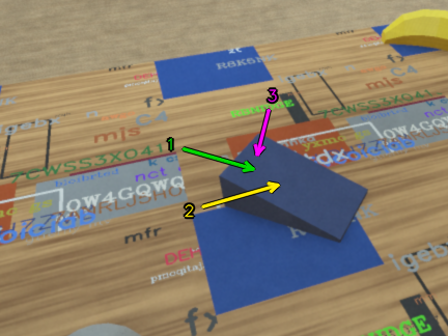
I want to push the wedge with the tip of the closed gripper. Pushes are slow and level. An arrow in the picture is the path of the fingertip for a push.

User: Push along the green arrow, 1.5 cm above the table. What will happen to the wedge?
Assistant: It slides along with almost no turn.
